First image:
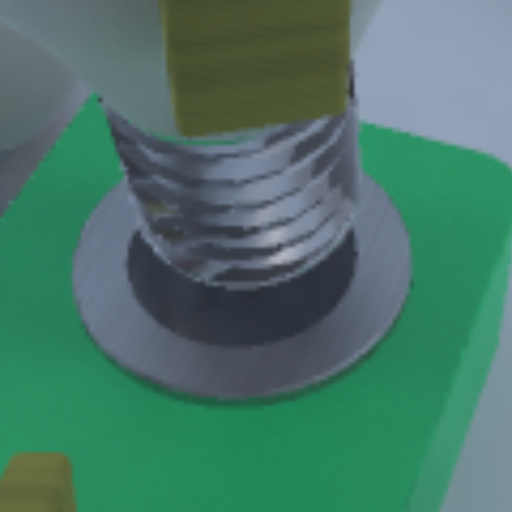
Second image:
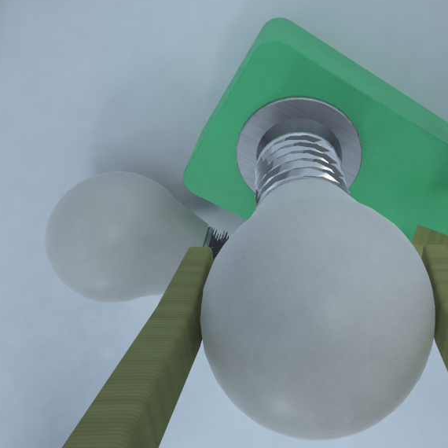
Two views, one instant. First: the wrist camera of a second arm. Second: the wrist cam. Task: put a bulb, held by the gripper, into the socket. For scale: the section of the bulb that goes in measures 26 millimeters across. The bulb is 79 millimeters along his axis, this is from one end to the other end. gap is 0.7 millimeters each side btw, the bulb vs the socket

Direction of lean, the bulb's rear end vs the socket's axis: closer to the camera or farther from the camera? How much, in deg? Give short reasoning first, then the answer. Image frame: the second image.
If it were straight, the bulb would be seen about 29° from end-on
It's seen about 32° from end-on
Its rear end leans 32 - 29 = 3° farther from the camera, so its leading end points closer to the camera
Answer: farther, 3 degrees

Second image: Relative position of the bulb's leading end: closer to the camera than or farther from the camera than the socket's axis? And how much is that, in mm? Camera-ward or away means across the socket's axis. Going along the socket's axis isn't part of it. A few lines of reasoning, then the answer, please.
The second image: leading end at (298, 167), socket at (299, 157)
The first image: leading end at (249, 198), socket at (242, 253)
Let g be the gap along the axis, d the offset away from the second image's camera, and s the offset to the right in the second image
s ≈ -0.4 mm
In the second image it looks 2.9 mm out along the axis: 0.46 g + 0.89 d = 2.9
In the first image it looks 6.1 mm out along the axis: 0.65 g - 0.04 d - 0.76 s = 6.1
Solving: g = 8.8 mm, d = -1.3 mm
Answer: closer, 1.3 mm

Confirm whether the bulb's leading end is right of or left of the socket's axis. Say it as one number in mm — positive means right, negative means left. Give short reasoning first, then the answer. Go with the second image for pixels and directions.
Leading end at (298, 167), socket at (299, 157)
Gap along the axis ≈ 9.0 mm
Pushed straight in, it lands at (298, 153)
Its miss has a component of 1.2 px left
Scale that way ≈ 3.15 px/mm
Offset = 1.2 / 3.15 = 0.4 mm
Answer: -0.4

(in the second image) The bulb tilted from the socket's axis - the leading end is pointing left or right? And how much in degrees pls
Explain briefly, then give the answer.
Leading end at (298, 167)
50 mm back along its center line: (315, 290)
If it were straight, that would be at (294, 281)
The difference has a component of 21.1 px right
At about 4.68 px/mm, that's 21.1 / 4.68 = 4.5 mm
Its rear end leans asin(4.5 / 50) = 5° that way, so its leading end points left
Answer: left, 5 degrees
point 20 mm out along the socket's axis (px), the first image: (229, 132)
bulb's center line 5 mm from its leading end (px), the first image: (244, 171)
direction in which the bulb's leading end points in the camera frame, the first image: [0.04, 0.56, 0.83]
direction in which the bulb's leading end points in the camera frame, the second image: [-0.13, -0.53, 0.84]
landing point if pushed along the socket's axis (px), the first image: (253, 249)

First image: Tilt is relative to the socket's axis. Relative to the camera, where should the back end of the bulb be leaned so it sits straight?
Away from the camera

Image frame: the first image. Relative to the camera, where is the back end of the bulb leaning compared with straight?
Toward the camera
